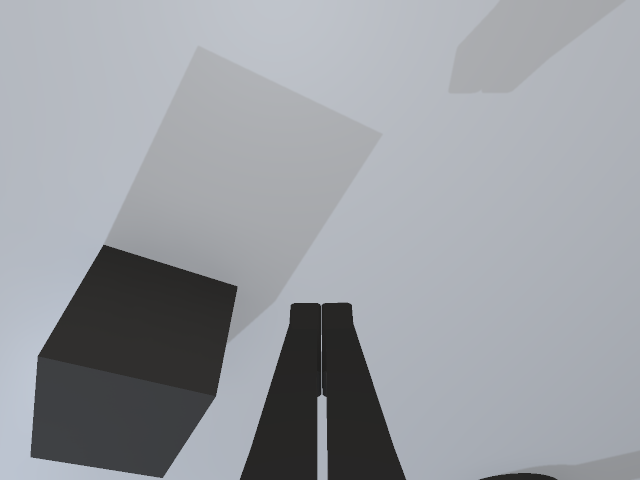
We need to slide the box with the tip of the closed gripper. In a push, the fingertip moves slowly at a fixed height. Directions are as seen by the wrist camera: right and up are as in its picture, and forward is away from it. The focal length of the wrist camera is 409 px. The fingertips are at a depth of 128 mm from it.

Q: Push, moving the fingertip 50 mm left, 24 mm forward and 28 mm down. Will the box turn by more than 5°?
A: No
